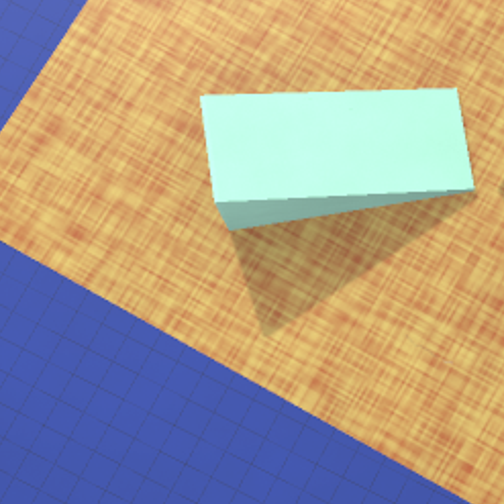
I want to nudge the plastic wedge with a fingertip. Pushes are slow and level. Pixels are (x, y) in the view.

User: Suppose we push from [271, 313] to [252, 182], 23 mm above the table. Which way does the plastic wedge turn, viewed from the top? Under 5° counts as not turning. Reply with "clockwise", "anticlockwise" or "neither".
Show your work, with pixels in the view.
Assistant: In the view, it goes mostly up.
The center of mass is at [305, 155]. Projected to the push's height, it's at [303, 148].
The push's line passes left of the center of mass.
Pushing up, left of the center of mass, turns it clockwise.
Answer: clockwise
